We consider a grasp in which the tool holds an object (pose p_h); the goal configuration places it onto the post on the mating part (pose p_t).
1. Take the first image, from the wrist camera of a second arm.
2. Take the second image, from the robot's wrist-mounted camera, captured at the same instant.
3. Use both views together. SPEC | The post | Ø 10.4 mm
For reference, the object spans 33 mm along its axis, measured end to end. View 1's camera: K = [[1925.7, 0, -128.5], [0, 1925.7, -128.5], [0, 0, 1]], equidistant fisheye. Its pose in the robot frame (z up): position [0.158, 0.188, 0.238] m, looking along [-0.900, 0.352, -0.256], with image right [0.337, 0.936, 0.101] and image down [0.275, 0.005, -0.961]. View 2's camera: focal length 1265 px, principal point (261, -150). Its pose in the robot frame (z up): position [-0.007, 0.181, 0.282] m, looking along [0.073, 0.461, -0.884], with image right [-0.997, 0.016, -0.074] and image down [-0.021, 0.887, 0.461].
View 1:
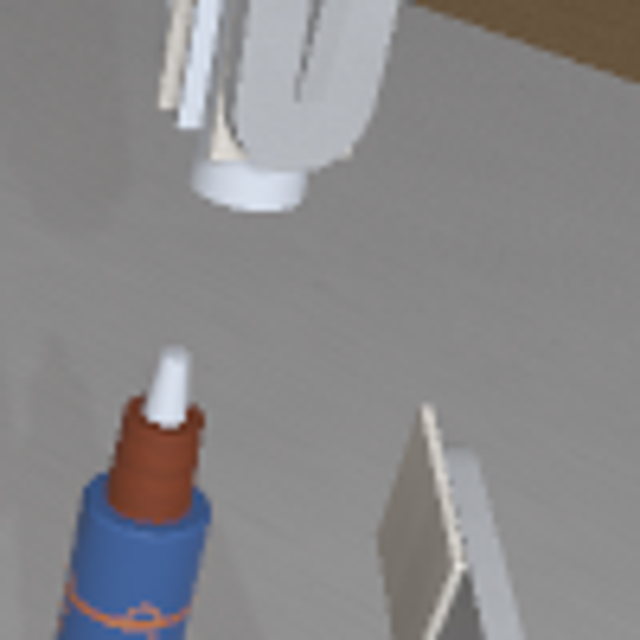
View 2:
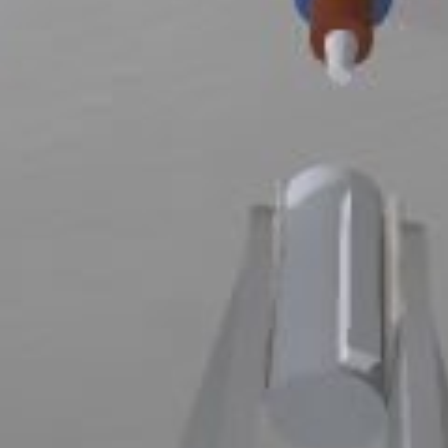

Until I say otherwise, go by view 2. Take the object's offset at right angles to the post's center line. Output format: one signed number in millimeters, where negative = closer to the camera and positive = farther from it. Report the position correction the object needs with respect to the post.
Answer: -4.8
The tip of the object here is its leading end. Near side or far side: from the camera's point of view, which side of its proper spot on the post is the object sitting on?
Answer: Far side
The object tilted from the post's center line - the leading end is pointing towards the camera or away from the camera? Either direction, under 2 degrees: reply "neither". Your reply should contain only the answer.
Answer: neither
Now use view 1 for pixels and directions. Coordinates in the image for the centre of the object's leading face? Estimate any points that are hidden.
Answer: (245, 188)
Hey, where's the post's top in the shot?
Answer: (176, 354)
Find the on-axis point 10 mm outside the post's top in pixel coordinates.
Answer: (190, 276)
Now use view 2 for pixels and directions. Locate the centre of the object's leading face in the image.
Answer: (333, 202)
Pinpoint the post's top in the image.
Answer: (340, 76)
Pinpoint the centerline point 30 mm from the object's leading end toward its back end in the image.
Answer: (327, 393)
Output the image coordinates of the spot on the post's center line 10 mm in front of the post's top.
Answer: (339, 121)
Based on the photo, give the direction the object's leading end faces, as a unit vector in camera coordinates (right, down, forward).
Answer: [0.07, -0.46, 0.88]
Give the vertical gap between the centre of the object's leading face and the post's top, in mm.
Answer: 20.7 mm
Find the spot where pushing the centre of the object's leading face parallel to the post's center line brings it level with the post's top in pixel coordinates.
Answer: (336, 102)
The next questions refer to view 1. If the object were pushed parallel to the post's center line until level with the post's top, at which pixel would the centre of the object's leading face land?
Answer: (214, 351)
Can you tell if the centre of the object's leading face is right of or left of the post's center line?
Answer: right
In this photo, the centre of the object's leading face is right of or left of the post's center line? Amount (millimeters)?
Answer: right, 4.2 mm
